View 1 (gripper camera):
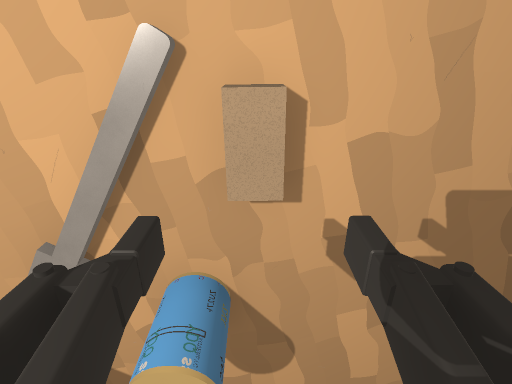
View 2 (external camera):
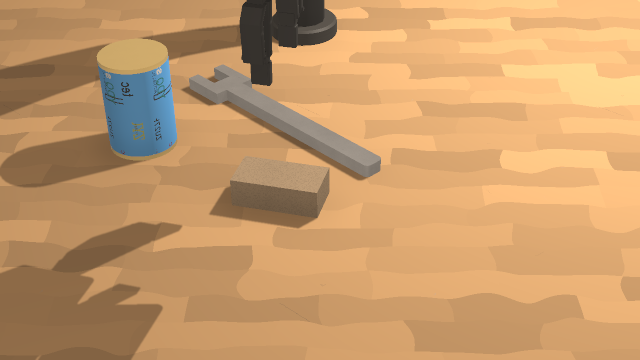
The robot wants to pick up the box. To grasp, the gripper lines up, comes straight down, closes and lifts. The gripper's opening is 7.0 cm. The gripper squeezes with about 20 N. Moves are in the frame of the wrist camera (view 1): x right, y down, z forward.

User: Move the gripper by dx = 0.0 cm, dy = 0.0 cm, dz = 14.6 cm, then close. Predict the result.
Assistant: The fingers miss it, and close on air.

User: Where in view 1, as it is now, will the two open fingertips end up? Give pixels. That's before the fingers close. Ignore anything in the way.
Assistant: (216, 210) and (294, 210)

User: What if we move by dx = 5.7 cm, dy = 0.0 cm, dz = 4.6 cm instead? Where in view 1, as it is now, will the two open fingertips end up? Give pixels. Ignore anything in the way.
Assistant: (294, 223) and (423, 222)

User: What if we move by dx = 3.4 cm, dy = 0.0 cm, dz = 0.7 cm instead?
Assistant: (253, 233) and (424, 233)

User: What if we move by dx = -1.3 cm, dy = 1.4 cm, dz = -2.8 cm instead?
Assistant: (83, 299) and (329, 298)

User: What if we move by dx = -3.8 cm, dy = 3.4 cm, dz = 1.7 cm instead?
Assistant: (88, 307) and (247, 306)

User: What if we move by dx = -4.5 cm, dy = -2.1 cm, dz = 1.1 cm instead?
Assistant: (64, 181) and (231, 181)

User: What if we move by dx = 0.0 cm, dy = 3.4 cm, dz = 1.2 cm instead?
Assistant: (172, 310) and (336, 310)

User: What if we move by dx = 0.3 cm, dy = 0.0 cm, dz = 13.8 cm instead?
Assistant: (217, 211) and (298, 211)

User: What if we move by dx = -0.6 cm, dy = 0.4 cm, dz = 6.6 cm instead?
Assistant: (187, 225) and (302, 225)
